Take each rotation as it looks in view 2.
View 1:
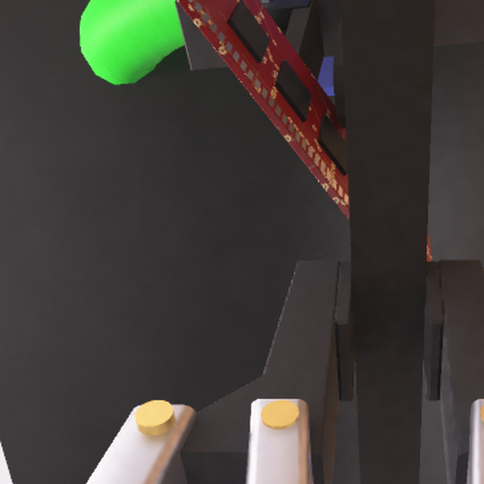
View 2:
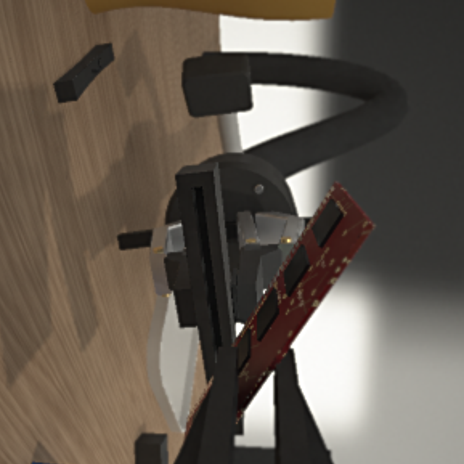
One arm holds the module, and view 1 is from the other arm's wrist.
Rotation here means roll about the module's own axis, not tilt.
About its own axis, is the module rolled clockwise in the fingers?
yes

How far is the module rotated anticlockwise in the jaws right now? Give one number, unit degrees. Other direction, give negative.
-28.4
